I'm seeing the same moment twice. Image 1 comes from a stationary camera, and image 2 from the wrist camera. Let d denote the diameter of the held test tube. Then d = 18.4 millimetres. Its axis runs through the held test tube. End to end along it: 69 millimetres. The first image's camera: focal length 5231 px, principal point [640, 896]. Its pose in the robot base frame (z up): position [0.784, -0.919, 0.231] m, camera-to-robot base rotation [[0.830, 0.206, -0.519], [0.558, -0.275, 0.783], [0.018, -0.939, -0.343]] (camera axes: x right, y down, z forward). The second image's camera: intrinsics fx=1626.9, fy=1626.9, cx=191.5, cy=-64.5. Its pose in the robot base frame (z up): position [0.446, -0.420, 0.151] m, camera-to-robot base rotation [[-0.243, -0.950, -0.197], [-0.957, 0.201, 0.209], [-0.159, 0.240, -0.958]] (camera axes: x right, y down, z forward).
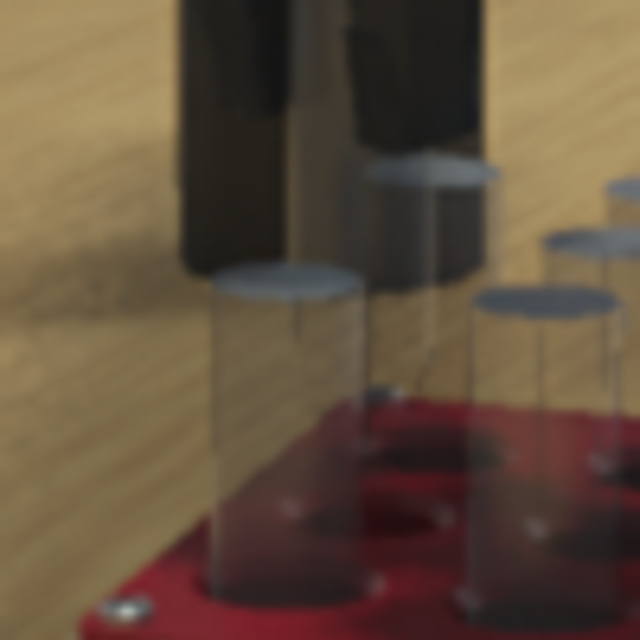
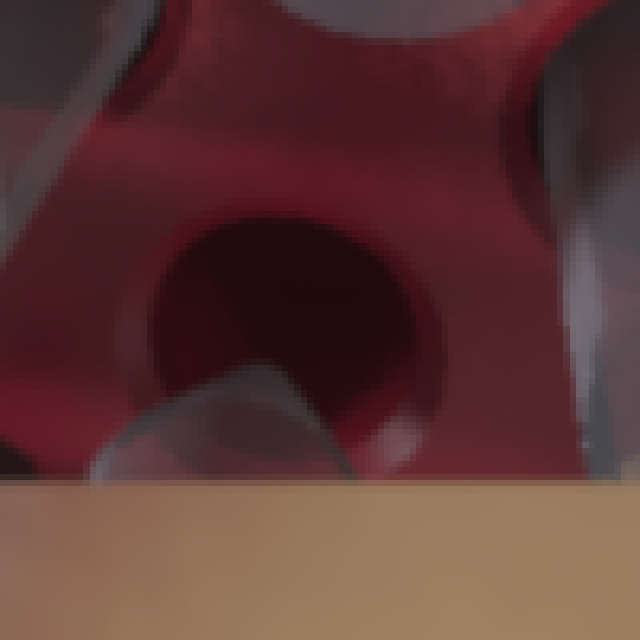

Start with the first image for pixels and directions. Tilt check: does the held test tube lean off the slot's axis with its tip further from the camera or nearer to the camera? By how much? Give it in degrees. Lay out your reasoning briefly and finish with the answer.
If it were straight, the held test tube would be seen about 74° from end-on
It's seen about 75° from end-on
Its rear end leans 75 - 74 = 1° further from the camera, so its tip points nearer to the camera
Answer: 1° nearer
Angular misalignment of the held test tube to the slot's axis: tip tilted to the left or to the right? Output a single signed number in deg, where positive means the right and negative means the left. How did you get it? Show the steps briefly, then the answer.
Tip at [365, 473]
30 mm back along its center line: [364, 246]
If it were straight, that would be at [365, 246]
The difference has a component of 0.8 px to the left
At about 7.86 px/mm, that's 0.8 / 7.86 = 0.1 mm
Its rear end leans asin(0.1 / 30) = 0° that way
Answer: 0
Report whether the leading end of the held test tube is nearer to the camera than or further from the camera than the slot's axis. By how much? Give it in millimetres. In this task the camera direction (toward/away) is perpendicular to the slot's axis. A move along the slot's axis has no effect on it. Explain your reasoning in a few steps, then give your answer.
The first image: tip at [365, 473], slot at [362, 513]
The second image: tip at [259, 394], slot at [278, 353]
Let g be the gap along the axis, d the offset away from the first image's camera, and s the offset to the right in the first image
s ≈ 0.3 mm
In the first image it looks 5.1 mm out along the axis: 0.96 g + 0.27 d = 5.1
In the second image it looks 3.0 mm out along the axis: 0.48 g + 0.77 d - 0.42 s = 3.0
Solving: g = 5.1 mm, d = 0.9 mm
Answer: 0.9 mm further
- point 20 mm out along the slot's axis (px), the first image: [362, 363]
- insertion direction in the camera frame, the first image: [-0.02, 0.94, 0.34]
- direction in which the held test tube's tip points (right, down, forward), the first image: [-0.01, 0.94, 0.34]
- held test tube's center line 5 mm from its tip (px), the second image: [251, 432]
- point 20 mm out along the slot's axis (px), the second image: [243, 513]
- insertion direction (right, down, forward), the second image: [0.16, -0.24, 0.96]
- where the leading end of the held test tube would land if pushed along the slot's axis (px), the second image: [268, 359]
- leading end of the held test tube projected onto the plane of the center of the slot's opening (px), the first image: [365, 511]
